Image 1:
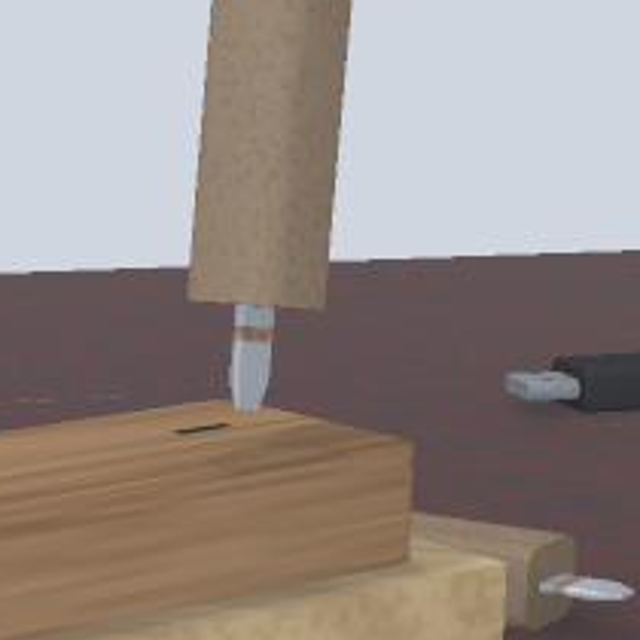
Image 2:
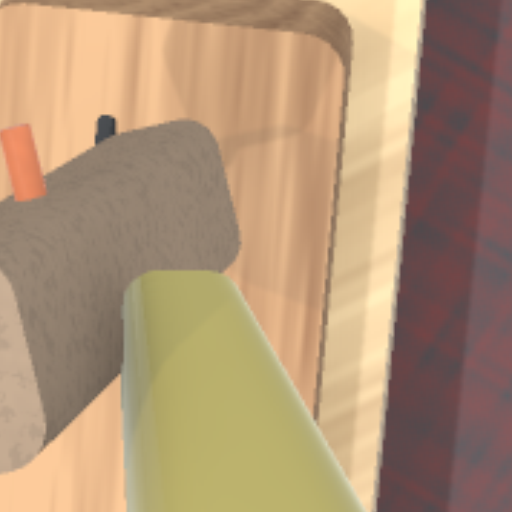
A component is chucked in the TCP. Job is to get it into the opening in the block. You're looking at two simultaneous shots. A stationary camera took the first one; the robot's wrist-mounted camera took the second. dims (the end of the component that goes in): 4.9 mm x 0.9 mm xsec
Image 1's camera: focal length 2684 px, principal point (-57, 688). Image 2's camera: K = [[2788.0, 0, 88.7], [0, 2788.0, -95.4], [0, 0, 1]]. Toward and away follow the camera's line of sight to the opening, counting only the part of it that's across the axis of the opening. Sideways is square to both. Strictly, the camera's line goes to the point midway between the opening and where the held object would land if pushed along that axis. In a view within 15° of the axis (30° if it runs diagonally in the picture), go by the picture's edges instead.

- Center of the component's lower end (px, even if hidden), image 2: (190, 184)
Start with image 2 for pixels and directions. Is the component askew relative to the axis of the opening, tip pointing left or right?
Right
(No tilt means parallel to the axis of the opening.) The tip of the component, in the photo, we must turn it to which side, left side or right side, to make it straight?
left
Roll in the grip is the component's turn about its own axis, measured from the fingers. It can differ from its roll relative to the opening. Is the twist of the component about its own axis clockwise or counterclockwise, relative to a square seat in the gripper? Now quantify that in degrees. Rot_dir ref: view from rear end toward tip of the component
Counterclockwise, 15°
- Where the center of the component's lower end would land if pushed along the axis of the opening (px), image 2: (195, 173)
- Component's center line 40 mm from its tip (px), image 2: (37, 302)
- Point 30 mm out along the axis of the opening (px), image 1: (206, 25)
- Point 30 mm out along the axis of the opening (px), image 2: (20, 320)
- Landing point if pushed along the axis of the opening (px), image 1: (246, 442)
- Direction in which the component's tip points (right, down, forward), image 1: [-0.07, 0.99, 0.14]
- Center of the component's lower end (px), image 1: (246, 409)
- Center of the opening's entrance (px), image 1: (202, 429)
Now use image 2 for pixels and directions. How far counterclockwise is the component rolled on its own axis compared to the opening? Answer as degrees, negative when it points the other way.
20
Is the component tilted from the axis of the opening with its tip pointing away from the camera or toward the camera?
Away
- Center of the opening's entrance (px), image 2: (104, 154)
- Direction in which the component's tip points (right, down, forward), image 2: [0.23, -0.05, 0.97]
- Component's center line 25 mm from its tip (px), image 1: (276, 66)
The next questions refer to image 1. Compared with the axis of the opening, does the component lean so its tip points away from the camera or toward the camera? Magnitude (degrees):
Toward, 9°
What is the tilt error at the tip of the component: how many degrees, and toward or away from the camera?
9° toward the camera
